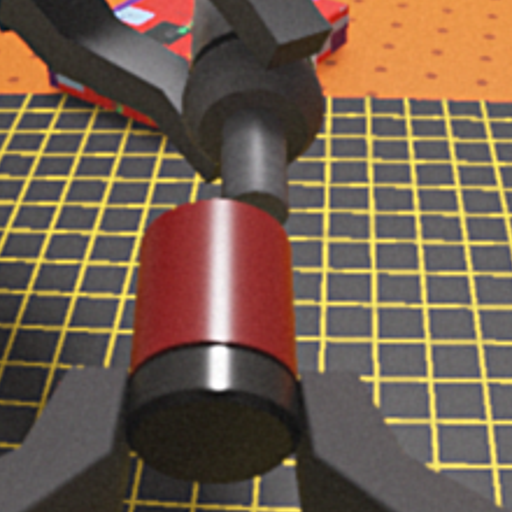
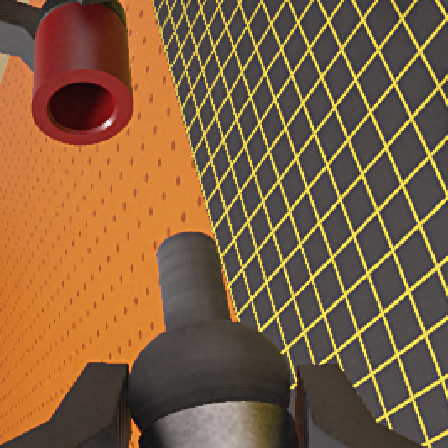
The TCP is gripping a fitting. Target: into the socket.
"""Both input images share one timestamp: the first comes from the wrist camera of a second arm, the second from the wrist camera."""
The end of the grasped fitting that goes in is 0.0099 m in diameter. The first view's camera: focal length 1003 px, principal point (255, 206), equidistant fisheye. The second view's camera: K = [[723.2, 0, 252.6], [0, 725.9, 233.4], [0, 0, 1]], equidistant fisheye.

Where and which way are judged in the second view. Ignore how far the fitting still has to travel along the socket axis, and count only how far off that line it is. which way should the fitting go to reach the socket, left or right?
left

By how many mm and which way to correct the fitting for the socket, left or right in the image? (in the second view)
15.0 mm left

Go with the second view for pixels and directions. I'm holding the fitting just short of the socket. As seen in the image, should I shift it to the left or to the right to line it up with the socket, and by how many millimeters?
To the left, 15.0 mm

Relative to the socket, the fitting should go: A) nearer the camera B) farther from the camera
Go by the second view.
A

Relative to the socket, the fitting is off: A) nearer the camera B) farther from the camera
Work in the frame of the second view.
B
